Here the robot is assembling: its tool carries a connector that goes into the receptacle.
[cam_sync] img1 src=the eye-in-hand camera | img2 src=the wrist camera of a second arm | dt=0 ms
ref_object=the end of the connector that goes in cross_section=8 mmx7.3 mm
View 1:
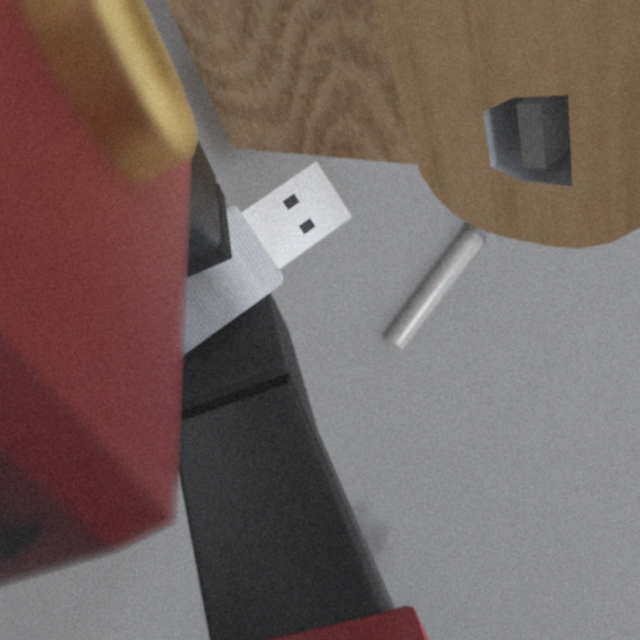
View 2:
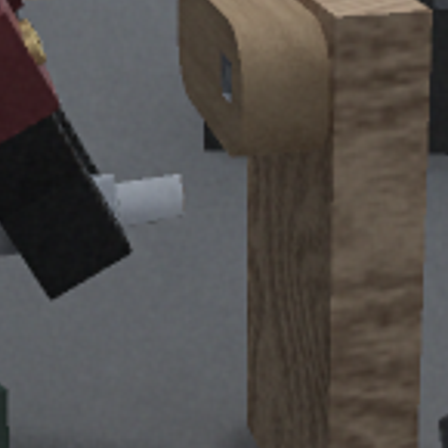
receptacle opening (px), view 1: (525, 141)
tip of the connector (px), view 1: (324, 195)
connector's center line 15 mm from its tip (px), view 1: (231, 260)
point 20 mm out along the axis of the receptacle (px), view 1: (369, 266)
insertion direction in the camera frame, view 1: [0.78, -0.60, 0.17]
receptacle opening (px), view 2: (226, 77)
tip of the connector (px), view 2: (180, 196)
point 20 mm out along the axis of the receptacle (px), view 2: (116, 86)
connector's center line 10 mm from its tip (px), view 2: (125, 204)
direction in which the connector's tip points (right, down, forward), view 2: [0.96, -0.11, 0.27]
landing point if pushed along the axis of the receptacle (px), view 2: (230, 191)
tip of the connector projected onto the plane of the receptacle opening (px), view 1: (375, 157)

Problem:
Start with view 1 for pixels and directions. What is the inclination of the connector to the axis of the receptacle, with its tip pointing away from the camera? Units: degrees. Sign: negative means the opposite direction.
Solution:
-2

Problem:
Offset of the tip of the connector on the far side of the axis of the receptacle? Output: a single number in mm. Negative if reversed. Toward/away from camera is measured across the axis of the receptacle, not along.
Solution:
18.8

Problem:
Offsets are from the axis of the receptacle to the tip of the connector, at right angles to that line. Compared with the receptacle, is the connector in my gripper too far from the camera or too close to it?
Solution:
It's too far from the camera.

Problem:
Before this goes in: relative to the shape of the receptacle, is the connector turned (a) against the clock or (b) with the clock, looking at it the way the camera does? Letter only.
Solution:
a

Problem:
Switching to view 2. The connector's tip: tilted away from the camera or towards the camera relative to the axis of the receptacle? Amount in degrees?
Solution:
1 degree towards

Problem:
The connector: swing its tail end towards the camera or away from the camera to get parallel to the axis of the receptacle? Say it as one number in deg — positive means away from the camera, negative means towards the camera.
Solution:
-1
